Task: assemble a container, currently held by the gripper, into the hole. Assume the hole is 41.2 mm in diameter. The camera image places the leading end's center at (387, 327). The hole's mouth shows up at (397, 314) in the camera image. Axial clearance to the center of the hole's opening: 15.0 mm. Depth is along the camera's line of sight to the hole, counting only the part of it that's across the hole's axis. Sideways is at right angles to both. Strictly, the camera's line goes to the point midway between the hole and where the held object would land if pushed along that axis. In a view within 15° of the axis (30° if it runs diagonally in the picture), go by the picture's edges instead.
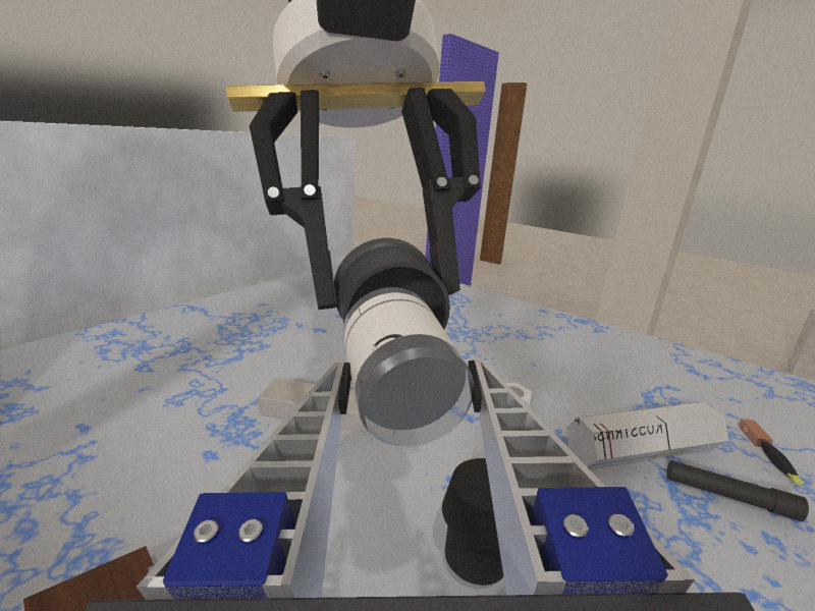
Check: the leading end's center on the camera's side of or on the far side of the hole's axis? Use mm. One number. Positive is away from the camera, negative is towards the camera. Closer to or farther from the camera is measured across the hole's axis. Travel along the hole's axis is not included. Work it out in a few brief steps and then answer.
Leading end at (387, 327), hole at (397, 314)
Gap along the axis ≈ 15.0 mm
Pushed straight in, it lands at (380, 310)
Its miss has a component of 10.5 px towards the camera
Scale that way ≈ 2.18 px/mm
Offset = 10.5 / 2.18 = 4.8 mm
Answer: -4.8
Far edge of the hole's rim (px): (415, 352)
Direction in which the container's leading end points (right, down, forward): [-0.22, -0.41, 0.88]
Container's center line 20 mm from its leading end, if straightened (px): (399, 354)
